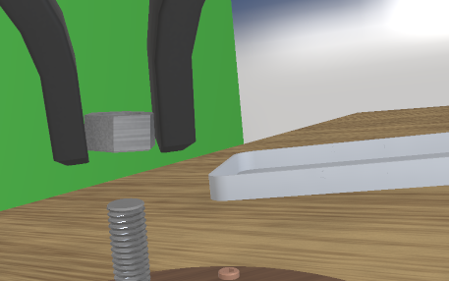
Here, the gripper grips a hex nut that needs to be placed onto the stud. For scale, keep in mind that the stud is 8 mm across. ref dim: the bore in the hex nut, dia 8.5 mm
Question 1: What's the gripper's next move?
Swing the hex nut's tail end 5° to the left and 5° toward the viewer, pivoting on its leading end. Then push it straight on.

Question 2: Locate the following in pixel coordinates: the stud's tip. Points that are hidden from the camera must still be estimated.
(125, 203)

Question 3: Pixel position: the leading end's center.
(120, 148)

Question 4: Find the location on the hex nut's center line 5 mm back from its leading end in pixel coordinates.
(120, 122)

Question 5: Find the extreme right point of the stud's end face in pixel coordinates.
(144, 201)

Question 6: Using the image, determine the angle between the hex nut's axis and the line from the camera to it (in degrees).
83°

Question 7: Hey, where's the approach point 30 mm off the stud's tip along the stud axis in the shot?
(111, 51)

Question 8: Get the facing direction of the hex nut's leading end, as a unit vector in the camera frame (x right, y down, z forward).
[0.02, 0.97, 0.26]

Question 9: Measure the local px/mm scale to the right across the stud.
4.9

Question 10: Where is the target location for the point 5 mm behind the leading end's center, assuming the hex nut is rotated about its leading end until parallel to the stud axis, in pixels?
(118, 123)

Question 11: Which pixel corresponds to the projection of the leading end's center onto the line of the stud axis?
(120, 148)

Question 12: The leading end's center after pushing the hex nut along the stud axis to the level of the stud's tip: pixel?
(125, 203)
